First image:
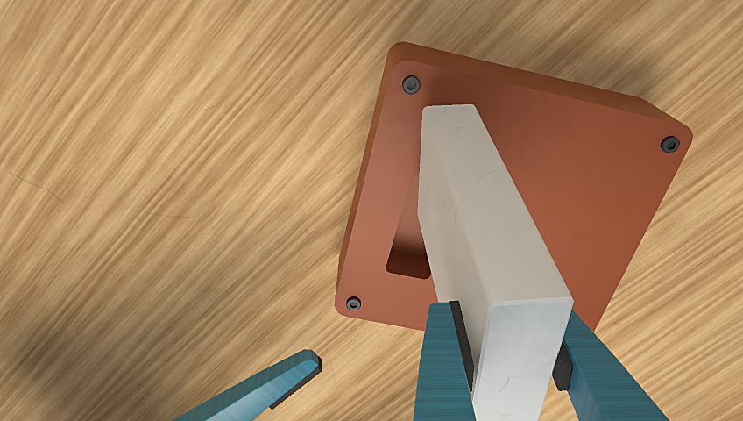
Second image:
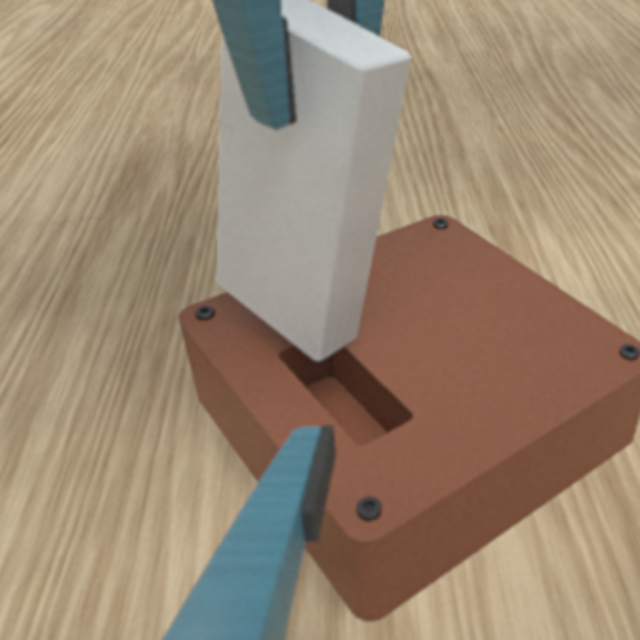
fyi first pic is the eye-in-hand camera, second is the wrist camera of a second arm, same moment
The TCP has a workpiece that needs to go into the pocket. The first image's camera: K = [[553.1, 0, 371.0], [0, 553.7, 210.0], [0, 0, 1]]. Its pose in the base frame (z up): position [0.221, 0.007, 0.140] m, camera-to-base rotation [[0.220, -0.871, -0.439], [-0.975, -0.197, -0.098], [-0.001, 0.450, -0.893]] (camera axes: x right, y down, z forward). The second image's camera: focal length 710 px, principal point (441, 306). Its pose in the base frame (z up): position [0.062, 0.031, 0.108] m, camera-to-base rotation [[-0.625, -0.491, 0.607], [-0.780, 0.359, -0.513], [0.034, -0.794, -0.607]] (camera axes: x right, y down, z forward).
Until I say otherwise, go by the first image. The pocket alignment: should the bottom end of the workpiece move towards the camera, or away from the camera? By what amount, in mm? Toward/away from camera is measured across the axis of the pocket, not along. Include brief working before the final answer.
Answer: The first image: tip at (444, 163), pocket at (421, 227)
The second image: tip at (285, 309), pocket at (342, 383)
Let g be the gap along the axis, d the offset away from the first image's camera, and s the offset to the right in the first image
s ≈ 9.3 mm
In the first image it looks -14.5 mm out along the axis: 0.48 g + 0.87 d - 0.06 s = -14.5
In the second image it looks 16.9 mm out along the axis: 0.73 g - 0.38 d + 0.57 s = 16.9
Solving: g = 5.9 mm, d = -19.3 mm
So: Away, 19.3 mm
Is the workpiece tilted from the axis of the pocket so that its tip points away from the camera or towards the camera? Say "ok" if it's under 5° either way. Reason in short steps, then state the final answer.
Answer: If it were straight, the workpiece would be seen about 23° from end-on
It's seen about 34° from end-on
Its tail end leans 34 - 23 = 11° away from the camera, so its tip points towards the camera
So: Towards
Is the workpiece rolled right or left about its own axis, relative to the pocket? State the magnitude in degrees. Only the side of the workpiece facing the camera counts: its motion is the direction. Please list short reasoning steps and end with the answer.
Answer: Across its tip, its midline runs from (421, 164) to (467, 162)
Matched to the pocket, that would run from (422, 159) to (465, 167)
So it's rolled about 14° left
So: Left, 14°
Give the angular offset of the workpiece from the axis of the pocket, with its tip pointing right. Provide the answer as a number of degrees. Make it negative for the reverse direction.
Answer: -2
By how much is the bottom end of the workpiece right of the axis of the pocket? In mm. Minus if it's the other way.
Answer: 9.3
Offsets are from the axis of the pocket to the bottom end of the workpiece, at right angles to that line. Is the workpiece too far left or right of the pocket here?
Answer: right
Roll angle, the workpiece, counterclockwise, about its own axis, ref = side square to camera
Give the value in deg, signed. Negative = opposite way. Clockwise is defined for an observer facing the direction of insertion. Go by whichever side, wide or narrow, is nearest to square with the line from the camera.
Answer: -20
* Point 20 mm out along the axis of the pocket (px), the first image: (428, 266)
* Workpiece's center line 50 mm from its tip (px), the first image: (496, 314)
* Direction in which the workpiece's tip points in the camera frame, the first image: [-0.08, -0.60, 0.80]
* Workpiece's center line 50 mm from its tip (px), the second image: (308, 92)
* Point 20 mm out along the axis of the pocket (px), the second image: (337, 305)
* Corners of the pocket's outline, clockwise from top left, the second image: (274, 353), (328, 330), (416, 417), (359, 448)
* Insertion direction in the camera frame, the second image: [-0.03, 0.79, 0.61]
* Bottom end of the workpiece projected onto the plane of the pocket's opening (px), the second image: (288, 330)
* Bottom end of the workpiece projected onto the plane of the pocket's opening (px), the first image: (441, 154)
